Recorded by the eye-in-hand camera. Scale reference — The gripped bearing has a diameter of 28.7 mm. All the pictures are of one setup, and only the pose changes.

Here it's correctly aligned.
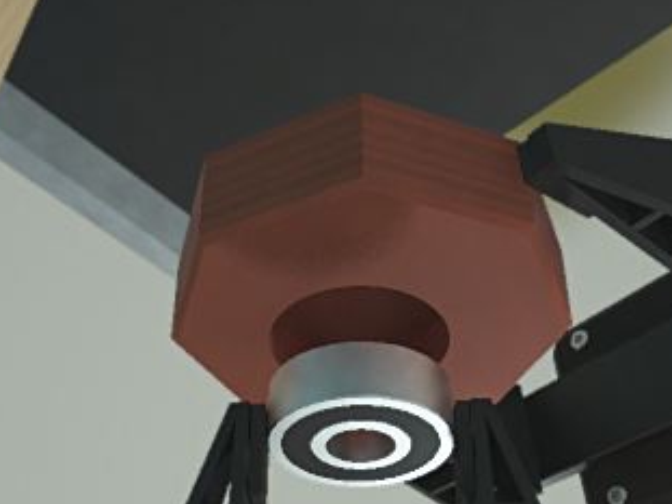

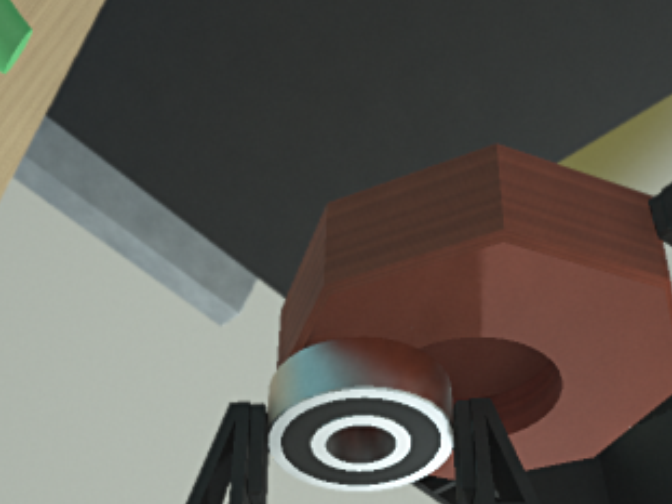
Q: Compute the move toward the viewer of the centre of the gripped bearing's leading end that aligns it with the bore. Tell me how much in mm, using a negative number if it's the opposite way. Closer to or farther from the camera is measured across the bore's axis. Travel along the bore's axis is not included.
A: -1.6
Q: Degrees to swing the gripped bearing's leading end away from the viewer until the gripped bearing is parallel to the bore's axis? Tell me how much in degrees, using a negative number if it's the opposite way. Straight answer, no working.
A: -2
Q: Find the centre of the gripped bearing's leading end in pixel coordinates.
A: (359, 396)
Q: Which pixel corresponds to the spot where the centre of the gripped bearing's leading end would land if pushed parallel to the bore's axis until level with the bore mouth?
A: (359, 392)
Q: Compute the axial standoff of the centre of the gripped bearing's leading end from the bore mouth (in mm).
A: 0.9

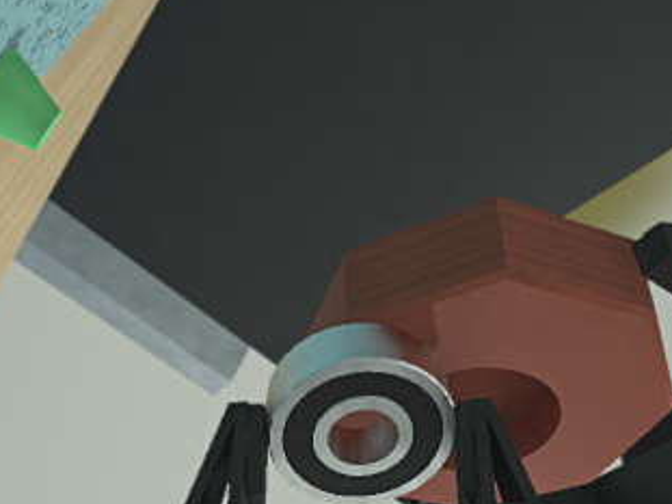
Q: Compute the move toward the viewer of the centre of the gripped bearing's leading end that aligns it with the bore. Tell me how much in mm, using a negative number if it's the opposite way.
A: -13.2
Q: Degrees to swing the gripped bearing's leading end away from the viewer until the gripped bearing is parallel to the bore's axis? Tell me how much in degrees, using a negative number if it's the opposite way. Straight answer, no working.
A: -14
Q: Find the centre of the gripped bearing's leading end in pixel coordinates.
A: (357, 401)
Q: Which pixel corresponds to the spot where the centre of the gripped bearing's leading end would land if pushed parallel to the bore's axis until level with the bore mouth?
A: (356, 382)
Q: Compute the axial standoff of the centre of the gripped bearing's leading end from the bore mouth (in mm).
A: 3.9

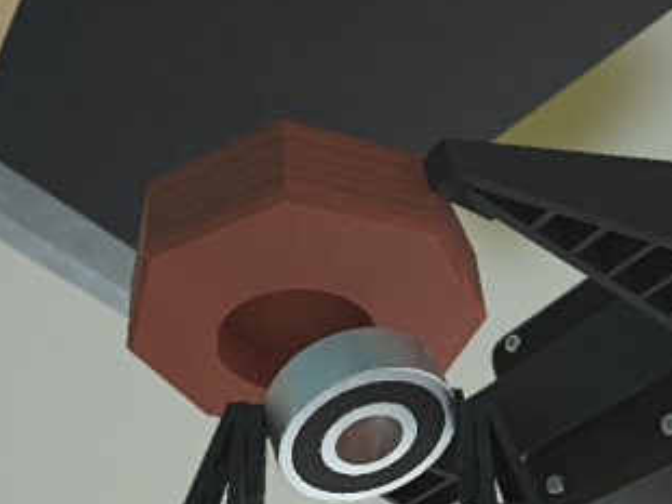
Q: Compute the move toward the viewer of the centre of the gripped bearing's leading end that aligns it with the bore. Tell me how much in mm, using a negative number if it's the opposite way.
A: -10.5
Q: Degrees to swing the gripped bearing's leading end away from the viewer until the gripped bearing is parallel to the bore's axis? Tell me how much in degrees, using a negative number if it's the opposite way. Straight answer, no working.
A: -10
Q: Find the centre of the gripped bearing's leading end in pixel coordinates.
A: (352, 399)
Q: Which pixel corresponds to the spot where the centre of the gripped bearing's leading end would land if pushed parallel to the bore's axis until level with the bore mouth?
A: (344, 302)
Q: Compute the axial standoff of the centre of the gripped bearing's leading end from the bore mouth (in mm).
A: 19.7

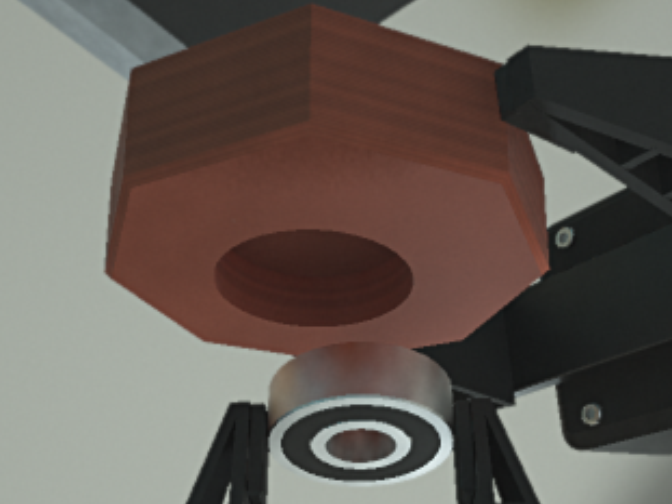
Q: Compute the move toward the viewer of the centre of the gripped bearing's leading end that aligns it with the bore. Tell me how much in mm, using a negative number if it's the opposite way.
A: 11.7
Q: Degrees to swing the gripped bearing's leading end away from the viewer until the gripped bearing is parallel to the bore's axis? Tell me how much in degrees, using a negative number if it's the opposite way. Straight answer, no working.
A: -12
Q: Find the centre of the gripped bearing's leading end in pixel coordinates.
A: (360, 395)
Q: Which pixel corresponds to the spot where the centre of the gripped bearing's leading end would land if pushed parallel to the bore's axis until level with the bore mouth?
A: (360, 319)
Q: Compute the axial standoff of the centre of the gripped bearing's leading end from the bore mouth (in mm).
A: 12.9

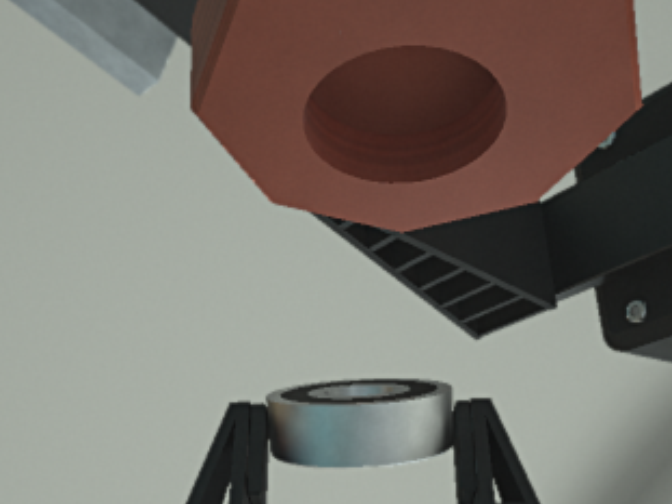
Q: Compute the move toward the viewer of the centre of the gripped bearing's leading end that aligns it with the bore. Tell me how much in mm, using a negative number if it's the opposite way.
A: 16.8
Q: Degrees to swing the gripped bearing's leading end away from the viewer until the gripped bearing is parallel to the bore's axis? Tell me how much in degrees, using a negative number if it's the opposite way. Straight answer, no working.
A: 29
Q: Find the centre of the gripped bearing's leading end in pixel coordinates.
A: (358, 390)
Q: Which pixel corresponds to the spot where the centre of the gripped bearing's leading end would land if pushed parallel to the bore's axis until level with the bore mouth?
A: (353, 193)
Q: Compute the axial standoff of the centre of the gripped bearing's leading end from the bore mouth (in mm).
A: 34.2

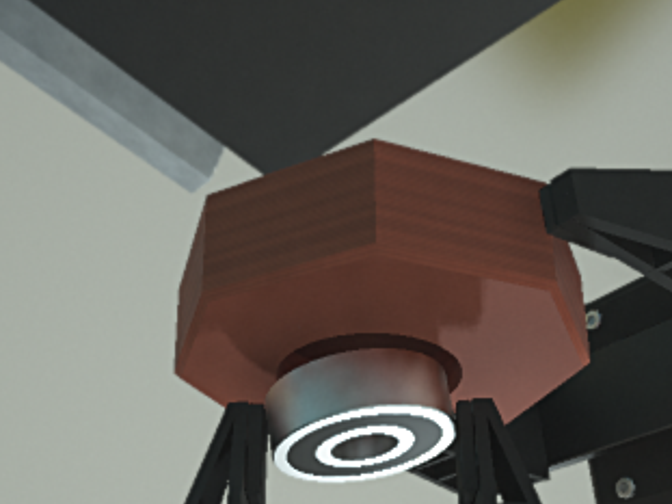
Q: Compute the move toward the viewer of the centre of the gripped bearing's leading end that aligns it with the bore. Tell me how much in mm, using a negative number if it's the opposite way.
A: 0.7
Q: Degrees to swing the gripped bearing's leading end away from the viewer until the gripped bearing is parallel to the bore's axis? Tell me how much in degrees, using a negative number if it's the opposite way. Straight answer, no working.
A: -1
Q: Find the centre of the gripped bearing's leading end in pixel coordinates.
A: (355, 394)
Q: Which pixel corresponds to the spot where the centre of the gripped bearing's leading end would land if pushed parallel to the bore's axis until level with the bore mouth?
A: (355, 381)
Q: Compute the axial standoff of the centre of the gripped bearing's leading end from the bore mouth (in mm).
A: 2.3

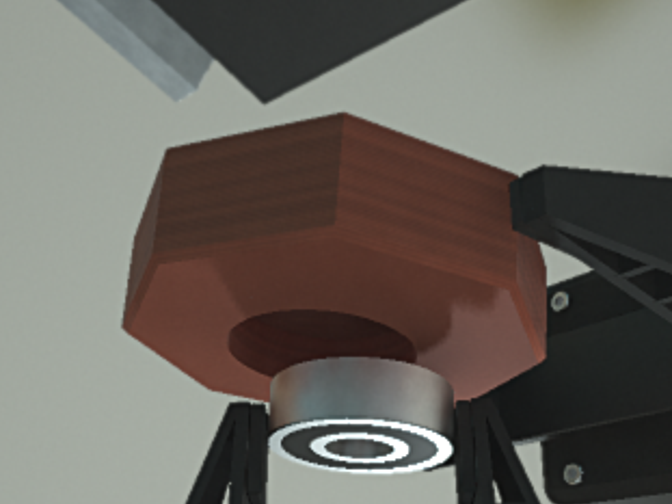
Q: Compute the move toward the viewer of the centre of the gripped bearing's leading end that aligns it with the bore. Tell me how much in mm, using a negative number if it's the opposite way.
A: 3.4
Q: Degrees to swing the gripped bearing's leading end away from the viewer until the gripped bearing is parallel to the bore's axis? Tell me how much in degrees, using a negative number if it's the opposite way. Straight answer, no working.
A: 0
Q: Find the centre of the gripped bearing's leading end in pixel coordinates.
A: (362, 393)
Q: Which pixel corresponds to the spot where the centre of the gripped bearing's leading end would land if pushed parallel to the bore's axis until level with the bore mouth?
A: (363, 364)
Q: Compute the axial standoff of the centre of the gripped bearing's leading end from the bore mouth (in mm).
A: 4.8
